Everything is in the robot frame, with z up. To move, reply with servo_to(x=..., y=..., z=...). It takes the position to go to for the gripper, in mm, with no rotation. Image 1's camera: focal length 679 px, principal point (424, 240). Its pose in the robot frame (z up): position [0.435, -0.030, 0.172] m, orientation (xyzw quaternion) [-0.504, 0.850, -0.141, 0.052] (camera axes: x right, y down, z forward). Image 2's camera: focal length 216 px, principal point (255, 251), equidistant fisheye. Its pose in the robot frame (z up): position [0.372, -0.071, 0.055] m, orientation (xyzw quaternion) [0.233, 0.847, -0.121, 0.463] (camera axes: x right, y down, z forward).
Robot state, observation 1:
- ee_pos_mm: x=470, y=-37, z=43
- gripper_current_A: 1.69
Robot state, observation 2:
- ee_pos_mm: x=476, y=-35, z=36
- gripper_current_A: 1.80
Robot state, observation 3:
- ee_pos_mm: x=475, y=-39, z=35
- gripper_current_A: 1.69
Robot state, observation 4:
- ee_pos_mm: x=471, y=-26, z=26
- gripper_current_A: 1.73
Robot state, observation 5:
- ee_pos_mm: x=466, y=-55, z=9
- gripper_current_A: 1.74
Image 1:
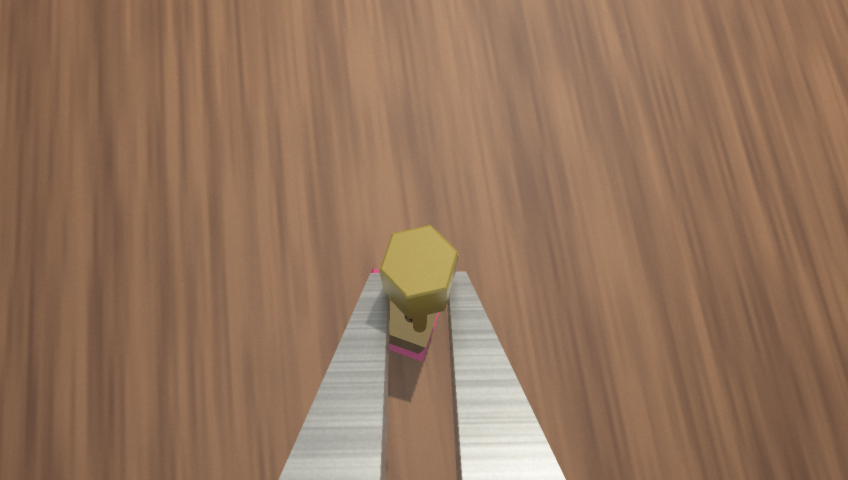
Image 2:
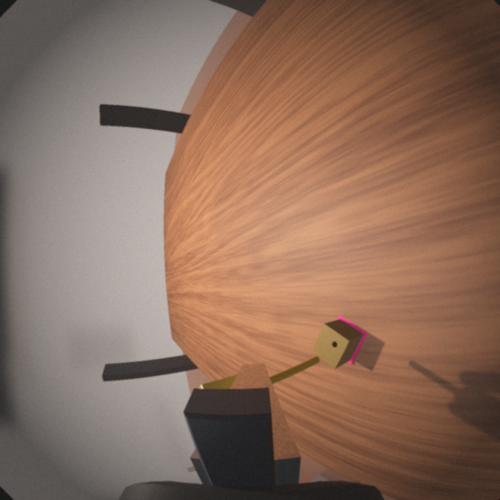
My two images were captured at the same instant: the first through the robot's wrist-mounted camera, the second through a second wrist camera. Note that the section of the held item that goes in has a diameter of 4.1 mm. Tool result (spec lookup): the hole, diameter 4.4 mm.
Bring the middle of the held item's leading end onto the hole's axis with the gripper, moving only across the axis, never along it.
servo_to(x=472, y=-59, z=9)
